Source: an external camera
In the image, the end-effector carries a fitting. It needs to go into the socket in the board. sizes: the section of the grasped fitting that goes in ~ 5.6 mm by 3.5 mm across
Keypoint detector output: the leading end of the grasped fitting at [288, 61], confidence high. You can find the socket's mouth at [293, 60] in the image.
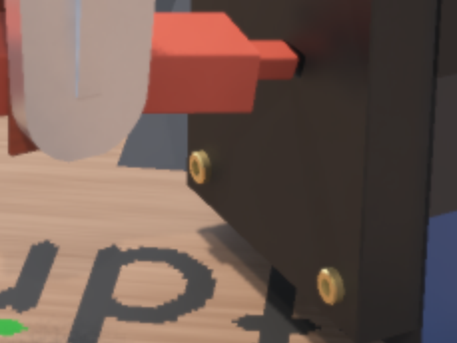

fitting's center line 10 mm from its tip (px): [213, 61]
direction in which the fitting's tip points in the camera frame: [0.92, 0.05, 0.39]
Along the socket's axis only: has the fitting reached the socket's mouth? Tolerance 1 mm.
yes
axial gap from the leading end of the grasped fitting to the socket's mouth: 0.7 mm
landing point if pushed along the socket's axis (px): [293, 60]
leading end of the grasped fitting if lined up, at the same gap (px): [288, 61]
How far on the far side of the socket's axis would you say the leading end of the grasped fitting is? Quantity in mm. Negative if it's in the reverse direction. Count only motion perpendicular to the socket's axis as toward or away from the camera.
0.0
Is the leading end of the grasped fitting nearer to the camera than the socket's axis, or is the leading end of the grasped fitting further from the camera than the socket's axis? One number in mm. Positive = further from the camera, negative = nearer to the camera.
0.0
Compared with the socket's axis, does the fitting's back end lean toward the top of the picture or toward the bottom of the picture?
up
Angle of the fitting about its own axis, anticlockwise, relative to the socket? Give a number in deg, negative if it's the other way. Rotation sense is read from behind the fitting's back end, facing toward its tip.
-1
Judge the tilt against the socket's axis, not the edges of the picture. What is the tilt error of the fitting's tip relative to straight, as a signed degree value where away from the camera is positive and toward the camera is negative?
-4°
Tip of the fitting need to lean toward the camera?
No
